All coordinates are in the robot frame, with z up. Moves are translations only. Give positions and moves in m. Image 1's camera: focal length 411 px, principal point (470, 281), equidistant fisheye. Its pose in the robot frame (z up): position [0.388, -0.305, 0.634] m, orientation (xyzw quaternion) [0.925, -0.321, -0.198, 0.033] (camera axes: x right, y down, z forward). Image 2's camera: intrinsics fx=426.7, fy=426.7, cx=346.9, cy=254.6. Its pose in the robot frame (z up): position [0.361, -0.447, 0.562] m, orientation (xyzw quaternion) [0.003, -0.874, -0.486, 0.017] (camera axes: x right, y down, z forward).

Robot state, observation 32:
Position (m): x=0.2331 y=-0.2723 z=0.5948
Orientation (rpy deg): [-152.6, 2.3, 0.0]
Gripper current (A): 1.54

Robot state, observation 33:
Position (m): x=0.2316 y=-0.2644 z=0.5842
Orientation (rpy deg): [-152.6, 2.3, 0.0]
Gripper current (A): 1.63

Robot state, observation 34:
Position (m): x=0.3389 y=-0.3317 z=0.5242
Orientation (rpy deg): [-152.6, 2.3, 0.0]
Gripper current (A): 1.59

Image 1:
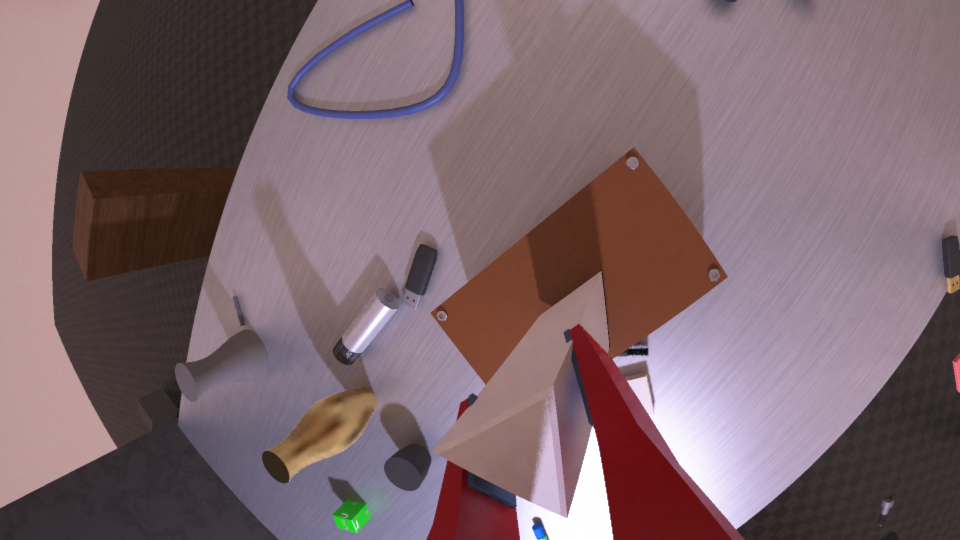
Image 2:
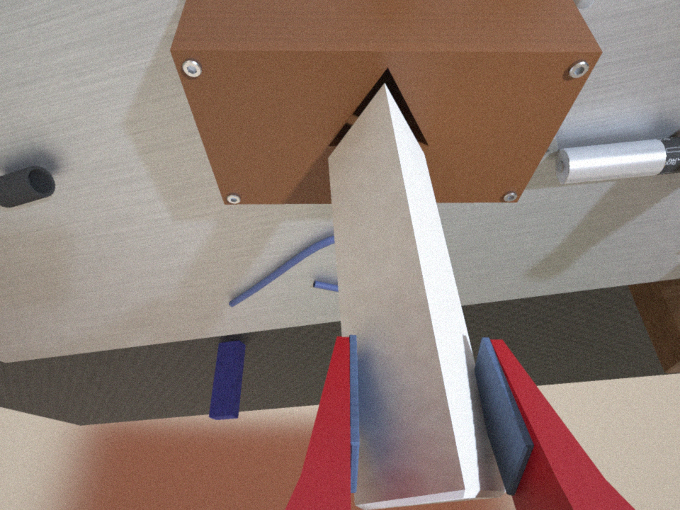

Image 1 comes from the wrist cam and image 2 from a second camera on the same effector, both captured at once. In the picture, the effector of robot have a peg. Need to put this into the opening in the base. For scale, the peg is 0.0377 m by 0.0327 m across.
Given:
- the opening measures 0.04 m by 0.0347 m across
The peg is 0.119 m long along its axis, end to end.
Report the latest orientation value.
[-152.6, 2.3, 0.0]
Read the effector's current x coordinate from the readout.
0.3389
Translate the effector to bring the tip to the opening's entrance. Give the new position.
x=0.3376 y=-0.3327 z=0.5204
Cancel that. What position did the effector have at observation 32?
x=0.2331 y=-0.2723 z=0.5948
